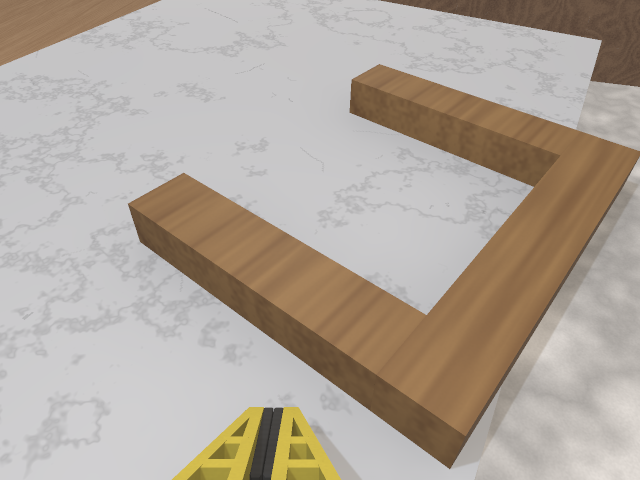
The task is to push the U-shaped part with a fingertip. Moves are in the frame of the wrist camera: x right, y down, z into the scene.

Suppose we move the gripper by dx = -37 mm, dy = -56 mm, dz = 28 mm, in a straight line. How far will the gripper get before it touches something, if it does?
All the way
